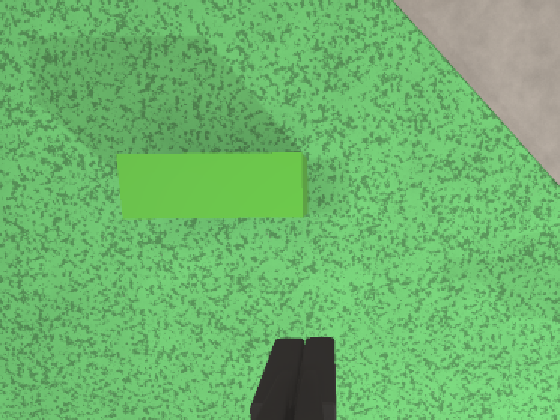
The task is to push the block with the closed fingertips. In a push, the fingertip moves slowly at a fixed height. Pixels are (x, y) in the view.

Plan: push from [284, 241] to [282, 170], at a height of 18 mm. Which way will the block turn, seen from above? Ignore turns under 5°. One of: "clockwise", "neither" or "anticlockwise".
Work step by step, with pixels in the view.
In the view, it goes mostly up.
The center of mass is at [223, 186].
The push's line passes right of the center of mass.
Pushing up, right of the center of mass, turns it counterclockwise.
Answer: anticlockwise
